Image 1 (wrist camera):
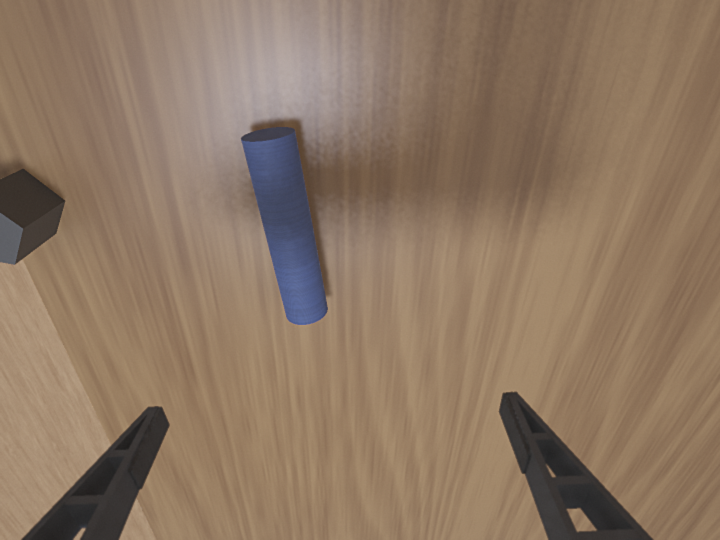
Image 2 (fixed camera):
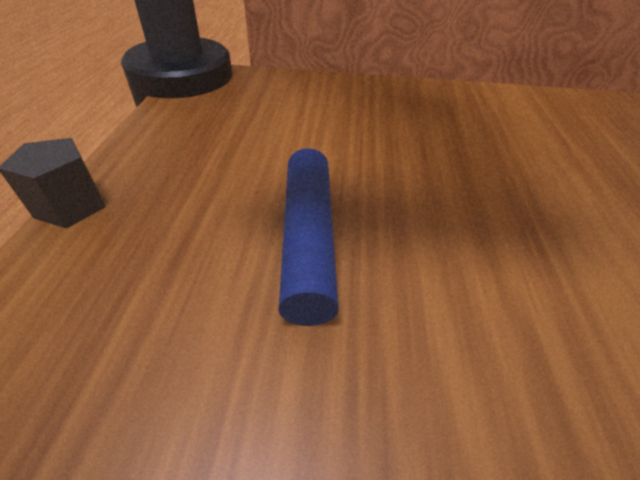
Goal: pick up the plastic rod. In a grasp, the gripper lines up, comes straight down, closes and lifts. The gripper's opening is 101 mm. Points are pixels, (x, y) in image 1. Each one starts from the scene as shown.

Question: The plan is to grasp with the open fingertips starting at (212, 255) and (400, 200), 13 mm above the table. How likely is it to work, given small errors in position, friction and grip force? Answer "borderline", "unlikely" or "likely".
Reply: borderline

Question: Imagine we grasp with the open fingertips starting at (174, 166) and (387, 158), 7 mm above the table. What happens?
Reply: It's held firmly, and lifts cleanly.

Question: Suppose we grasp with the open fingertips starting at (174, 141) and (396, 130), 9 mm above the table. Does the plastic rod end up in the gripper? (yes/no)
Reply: yes
